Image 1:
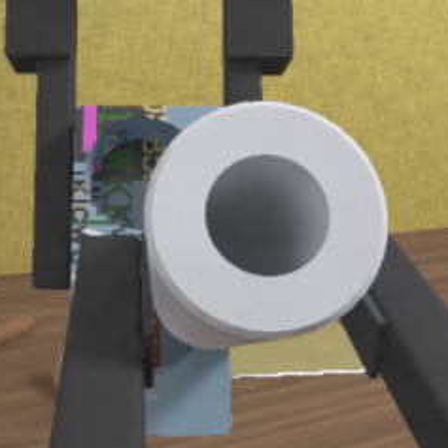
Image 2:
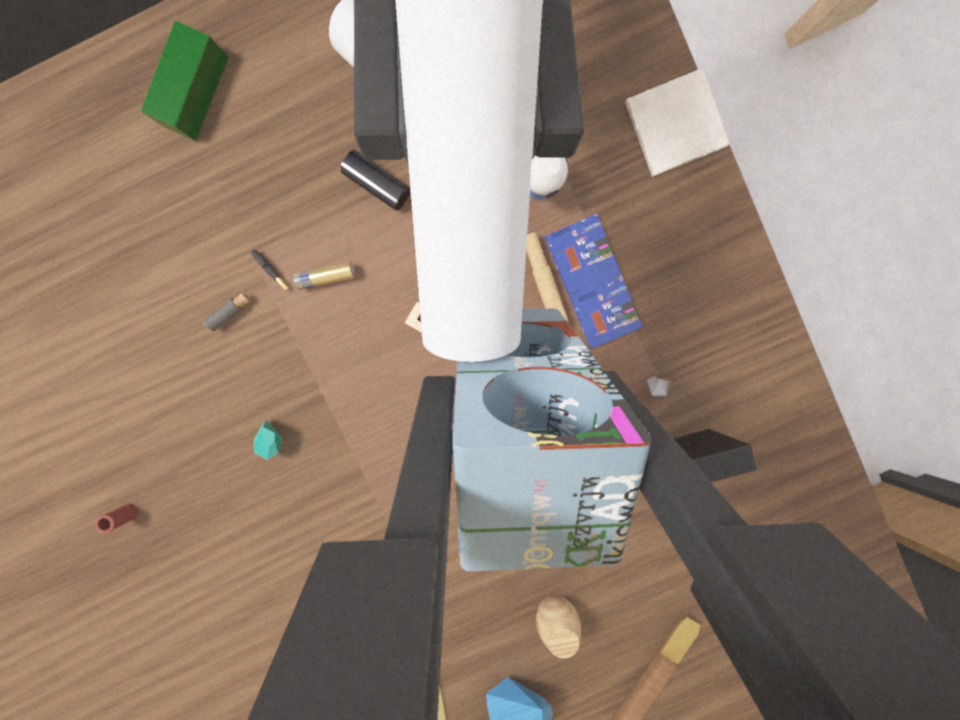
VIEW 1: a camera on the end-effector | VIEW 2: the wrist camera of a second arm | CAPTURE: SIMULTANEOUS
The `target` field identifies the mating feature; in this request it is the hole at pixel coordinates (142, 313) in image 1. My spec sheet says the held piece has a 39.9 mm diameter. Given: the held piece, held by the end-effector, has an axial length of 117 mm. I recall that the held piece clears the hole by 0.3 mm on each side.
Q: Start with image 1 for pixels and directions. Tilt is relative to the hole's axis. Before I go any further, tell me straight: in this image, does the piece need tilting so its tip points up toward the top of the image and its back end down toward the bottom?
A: Yes
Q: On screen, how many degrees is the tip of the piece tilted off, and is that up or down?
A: 2.4°, down
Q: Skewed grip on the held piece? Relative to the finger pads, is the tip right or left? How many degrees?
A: 1.0° right
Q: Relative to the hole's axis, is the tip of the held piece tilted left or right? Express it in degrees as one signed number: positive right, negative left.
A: 1.1
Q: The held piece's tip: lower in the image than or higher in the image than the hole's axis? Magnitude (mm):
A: 8.0 mm higher
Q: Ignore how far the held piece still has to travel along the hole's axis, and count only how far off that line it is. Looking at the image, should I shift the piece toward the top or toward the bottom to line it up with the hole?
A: Shift it toward the bottom of the image.
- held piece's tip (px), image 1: (212, 288)
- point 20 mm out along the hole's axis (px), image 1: (142, 311)
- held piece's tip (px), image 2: (471, 338)
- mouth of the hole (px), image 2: (523, 337)
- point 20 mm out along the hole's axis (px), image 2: (525, 292)
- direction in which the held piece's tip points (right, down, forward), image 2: [-0.01, 0.88, 0.48]
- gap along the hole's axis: 3.7 mm
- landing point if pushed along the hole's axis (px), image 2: (471, 346)
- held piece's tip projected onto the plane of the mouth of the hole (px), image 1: (211, 289)
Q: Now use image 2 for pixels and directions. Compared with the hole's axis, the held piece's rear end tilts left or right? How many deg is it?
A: 1.3° right
